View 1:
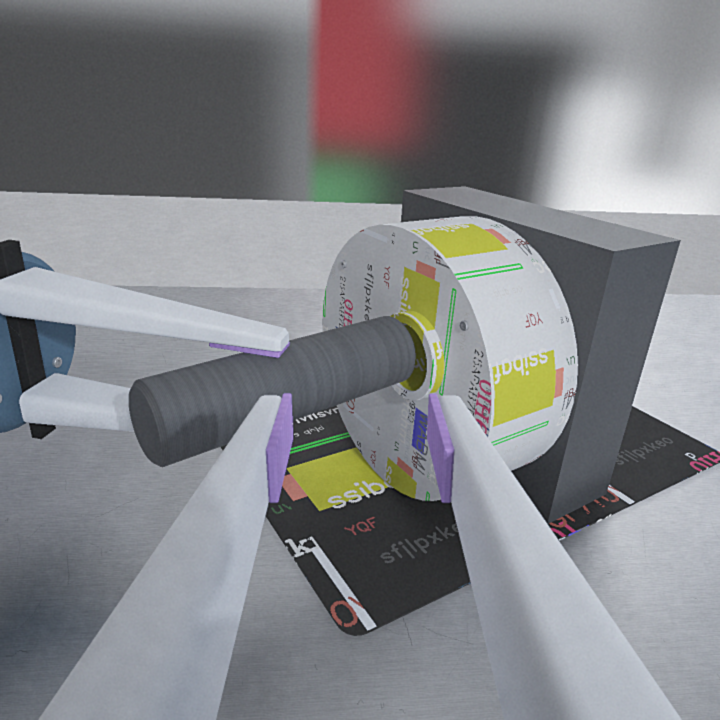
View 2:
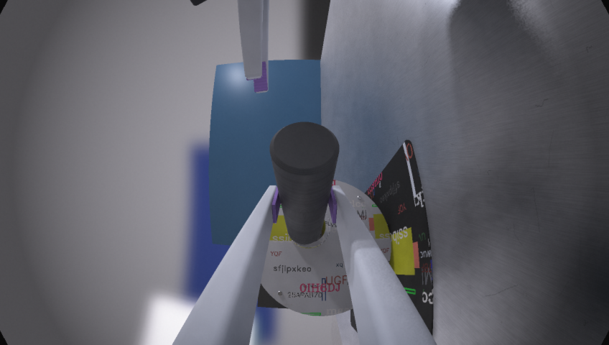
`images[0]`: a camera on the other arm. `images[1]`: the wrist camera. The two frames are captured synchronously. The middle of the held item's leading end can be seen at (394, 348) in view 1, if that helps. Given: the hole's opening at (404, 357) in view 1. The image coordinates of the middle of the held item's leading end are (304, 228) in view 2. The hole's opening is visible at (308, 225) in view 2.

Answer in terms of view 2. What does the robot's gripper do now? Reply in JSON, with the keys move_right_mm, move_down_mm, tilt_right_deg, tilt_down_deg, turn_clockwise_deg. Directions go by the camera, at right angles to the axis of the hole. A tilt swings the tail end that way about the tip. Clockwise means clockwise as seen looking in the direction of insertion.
{"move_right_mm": 3.8, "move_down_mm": -3.6, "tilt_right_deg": 1, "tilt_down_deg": 7, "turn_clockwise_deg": 0}
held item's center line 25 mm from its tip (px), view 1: (352, 361)
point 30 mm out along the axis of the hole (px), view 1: (350, 370)
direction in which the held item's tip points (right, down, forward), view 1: [0.76, -0.24, 0.60]
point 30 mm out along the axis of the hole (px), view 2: (309, 217)
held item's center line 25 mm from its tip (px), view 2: (304, 219)
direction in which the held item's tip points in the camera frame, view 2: [0.00, 0.55, 0.84]
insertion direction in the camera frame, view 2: [-0.01, 0.45, 0.90]
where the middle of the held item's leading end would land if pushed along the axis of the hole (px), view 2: (304, 229)
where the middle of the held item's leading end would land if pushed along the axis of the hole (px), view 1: (400, 346)
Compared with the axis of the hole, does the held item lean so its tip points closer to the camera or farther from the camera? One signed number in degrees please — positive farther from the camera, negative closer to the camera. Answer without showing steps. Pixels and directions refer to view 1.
6.2
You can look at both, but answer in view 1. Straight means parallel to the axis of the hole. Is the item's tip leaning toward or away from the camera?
It's leaning away from the camera.
